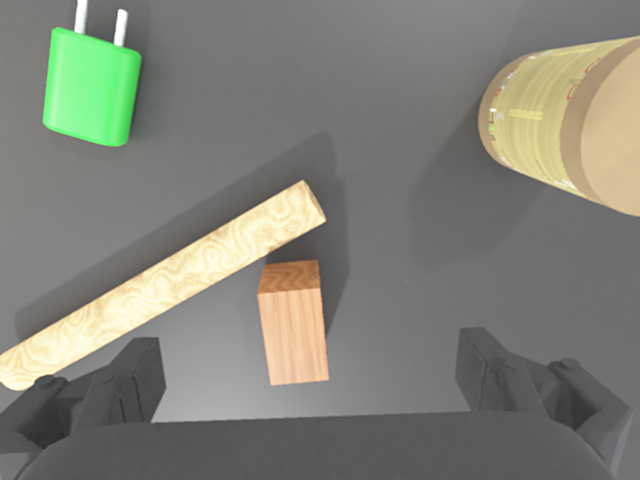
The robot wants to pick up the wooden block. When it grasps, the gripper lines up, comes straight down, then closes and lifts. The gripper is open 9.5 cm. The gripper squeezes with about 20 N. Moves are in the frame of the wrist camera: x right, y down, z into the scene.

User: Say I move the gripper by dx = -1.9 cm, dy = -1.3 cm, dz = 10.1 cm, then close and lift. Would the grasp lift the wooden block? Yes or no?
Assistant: Yes

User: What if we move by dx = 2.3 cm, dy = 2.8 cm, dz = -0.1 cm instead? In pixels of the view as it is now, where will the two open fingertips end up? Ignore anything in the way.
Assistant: (233, 451) and (528, 440)

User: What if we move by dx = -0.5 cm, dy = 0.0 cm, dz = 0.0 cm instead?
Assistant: (148, 362) and (442, 353)

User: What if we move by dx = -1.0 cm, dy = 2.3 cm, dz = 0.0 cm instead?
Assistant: (131, 433) and (426, 422)

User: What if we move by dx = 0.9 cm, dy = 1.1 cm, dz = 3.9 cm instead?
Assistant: (220, 362) and (449, 355)

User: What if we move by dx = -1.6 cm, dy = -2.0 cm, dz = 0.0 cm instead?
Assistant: (113, 299) and (408, 291)

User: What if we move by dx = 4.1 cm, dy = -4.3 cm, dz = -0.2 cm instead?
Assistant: (291, 227) and (588, 220)

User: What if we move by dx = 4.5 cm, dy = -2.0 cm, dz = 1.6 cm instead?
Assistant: (304, 293) and (565, 286)

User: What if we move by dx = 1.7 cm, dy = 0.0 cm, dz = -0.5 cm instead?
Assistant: (212, 367) and (515, 357)
